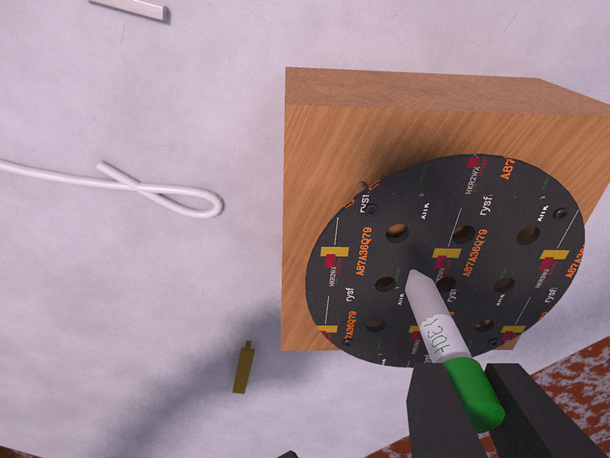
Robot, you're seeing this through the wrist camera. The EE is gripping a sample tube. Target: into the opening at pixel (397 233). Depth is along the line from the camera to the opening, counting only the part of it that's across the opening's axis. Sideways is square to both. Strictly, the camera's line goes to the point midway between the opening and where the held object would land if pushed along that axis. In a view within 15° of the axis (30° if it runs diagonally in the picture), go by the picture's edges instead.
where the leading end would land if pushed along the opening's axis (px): [382, 203]
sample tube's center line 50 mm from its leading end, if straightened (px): [481, 428]
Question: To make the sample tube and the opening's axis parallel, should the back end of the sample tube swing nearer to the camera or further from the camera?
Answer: further
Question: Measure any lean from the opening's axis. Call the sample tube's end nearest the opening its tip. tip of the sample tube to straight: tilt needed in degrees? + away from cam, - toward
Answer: -5°
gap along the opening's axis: 45.0 mm
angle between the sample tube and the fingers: 0°
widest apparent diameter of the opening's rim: 24 px
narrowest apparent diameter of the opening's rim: 18 px
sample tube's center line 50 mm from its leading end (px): [477, 417]
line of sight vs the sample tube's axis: 39°
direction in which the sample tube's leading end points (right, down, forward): [0.00, -0.49, 0.87]
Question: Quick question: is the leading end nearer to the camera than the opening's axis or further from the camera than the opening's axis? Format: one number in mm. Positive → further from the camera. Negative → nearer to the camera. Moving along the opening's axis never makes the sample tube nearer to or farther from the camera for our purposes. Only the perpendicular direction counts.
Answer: -18.6
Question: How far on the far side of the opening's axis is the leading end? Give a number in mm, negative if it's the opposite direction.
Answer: -18.6
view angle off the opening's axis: 38°
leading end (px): [412, 272]
